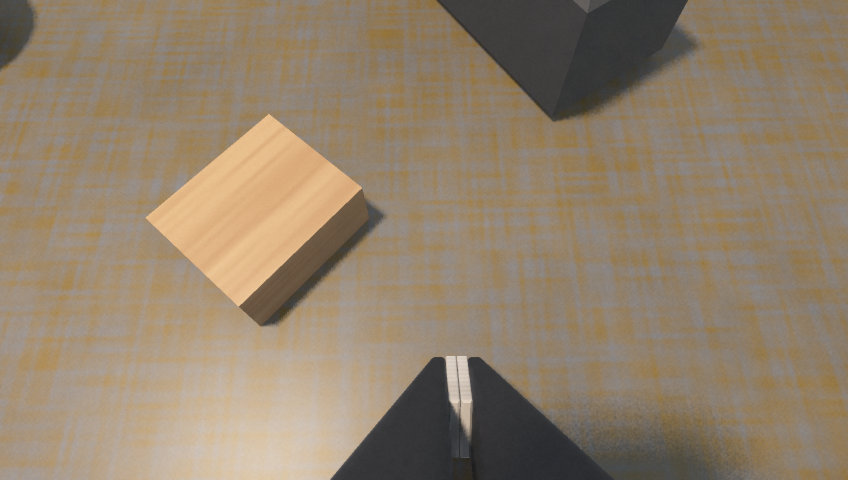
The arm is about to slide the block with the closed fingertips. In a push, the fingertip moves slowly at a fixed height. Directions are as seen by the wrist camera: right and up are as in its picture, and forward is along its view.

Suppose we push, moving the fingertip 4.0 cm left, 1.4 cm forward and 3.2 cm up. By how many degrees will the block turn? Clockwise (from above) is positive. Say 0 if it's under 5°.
0
